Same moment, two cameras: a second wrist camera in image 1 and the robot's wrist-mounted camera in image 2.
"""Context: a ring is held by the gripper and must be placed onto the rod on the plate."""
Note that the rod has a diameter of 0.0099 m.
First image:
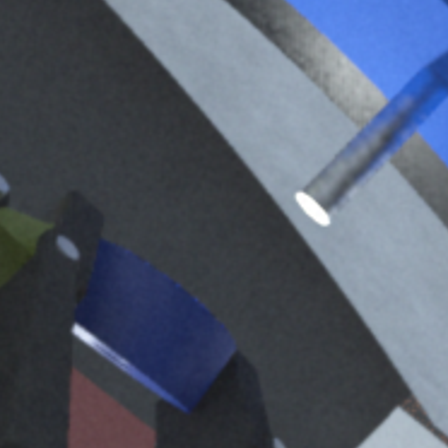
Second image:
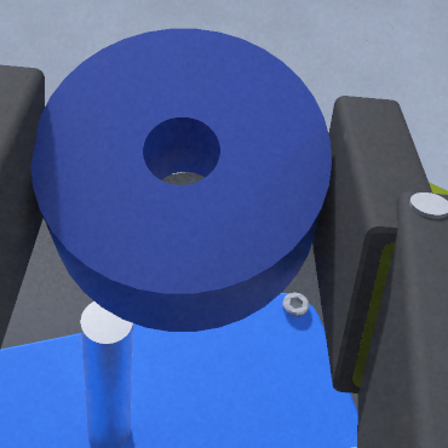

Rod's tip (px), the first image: [312, 208]
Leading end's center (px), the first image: [158, 294]
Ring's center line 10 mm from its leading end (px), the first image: [131, 330]
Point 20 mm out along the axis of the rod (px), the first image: [253, 268]
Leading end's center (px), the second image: [184, 202]
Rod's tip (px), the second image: [106, 320]
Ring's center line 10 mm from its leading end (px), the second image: [182, 173]
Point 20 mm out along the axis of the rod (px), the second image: [105, 260]
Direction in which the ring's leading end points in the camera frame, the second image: [-0.01, 0.47, 0.88]
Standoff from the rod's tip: 39.5 mm
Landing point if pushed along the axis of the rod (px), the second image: [172, 331]
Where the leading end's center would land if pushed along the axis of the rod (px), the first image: [282, 169]
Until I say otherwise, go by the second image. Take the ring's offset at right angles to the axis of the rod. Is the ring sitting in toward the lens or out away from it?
in
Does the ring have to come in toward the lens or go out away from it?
out
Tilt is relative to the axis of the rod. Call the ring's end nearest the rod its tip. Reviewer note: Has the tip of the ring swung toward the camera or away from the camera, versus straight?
The tip has swung 13.3° away from the camera.
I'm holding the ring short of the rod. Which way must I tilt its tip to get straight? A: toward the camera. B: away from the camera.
A
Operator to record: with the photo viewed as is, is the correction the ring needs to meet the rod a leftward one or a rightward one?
Leftward
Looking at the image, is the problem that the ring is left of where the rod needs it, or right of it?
It's right of it.
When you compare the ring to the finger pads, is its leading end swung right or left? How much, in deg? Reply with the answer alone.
Right, 3.7 degrees
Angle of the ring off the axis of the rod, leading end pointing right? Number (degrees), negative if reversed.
4.6
